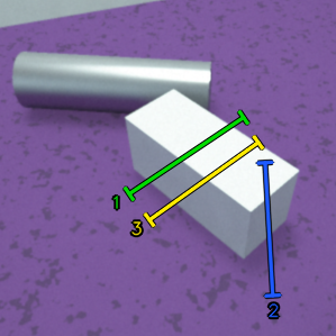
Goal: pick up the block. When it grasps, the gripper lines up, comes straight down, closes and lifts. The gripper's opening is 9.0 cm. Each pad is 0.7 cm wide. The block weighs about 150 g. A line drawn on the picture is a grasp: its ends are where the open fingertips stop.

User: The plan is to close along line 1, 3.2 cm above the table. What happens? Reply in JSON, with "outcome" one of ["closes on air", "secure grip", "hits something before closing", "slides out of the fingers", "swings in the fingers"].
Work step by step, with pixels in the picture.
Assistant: Open fingertips: (129, 193) and (243, 117)
Way in: clear.
The fingers overlap it by 1.2 cm from their tips.
Width at the pads: 3.8 cm
Once gripped, the pads press on it head-on.
Weight: about 150 g
Center of mass: (206, 169), 0.9 cm horizontally from the middle of where it's gripped
The pads can hold that.
Answer: {"outcome": "secure grip"}
